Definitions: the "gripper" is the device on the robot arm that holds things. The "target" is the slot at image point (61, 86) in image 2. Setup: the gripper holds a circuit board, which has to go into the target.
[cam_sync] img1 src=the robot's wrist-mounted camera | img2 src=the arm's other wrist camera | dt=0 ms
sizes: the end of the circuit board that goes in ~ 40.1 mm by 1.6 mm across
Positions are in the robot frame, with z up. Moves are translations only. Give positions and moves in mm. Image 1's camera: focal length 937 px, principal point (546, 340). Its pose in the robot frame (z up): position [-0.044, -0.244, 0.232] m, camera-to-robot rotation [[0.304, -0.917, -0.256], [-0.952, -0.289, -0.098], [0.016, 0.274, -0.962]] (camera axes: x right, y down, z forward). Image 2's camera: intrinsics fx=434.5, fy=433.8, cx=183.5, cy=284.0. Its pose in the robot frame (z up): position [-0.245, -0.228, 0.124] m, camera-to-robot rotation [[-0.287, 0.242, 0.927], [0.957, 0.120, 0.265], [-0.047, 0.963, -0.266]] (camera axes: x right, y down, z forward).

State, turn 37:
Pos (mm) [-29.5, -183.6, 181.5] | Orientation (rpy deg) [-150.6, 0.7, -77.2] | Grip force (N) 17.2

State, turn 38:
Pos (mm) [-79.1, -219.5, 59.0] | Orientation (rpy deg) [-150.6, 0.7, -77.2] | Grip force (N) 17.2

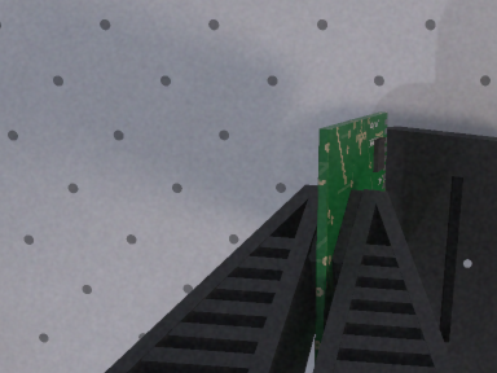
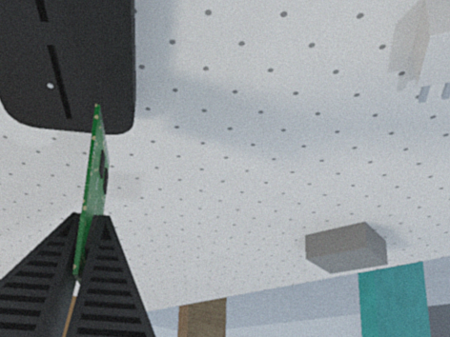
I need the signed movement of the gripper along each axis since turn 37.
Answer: [-49.6, -35.9, -122.5]

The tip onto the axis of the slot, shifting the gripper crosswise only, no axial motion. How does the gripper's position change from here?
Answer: [-10.8, -18.7, 0.0]

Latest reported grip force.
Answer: 17.2 N

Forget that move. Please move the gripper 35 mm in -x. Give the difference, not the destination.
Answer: [-35.0, 0.0, 0.0]
